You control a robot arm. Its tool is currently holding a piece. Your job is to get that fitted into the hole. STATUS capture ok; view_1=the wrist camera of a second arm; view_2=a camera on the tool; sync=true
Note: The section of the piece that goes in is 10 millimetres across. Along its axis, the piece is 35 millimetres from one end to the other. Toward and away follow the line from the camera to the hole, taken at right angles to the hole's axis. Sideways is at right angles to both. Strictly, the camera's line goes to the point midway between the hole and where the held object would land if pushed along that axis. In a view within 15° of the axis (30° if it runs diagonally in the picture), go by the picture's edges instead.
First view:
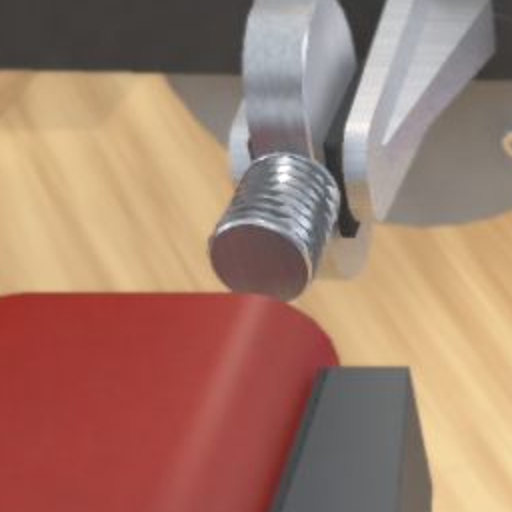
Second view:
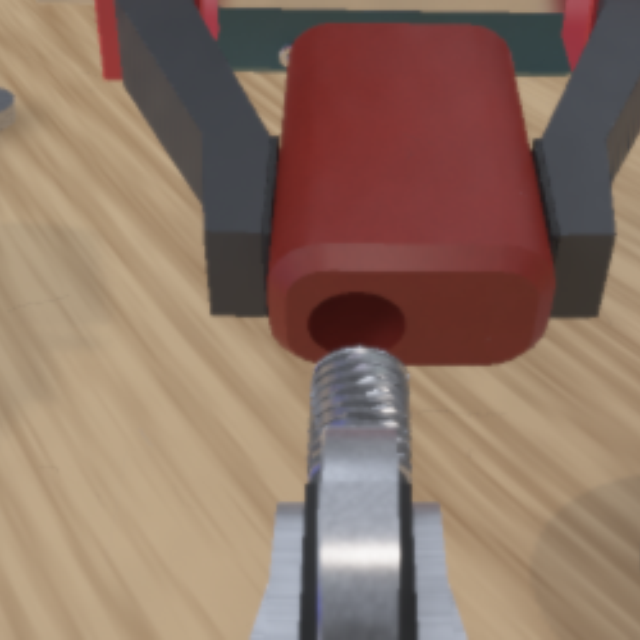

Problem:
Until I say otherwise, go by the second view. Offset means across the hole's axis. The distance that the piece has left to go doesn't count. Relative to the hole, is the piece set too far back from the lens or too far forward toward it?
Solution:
Too far forward toward the lens, 4.6 mm.
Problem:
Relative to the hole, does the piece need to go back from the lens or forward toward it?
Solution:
Back from the lens, 4.6 mm.
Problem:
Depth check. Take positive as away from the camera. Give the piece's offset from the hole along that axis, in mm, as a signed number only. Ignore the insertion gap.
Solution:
-4.6
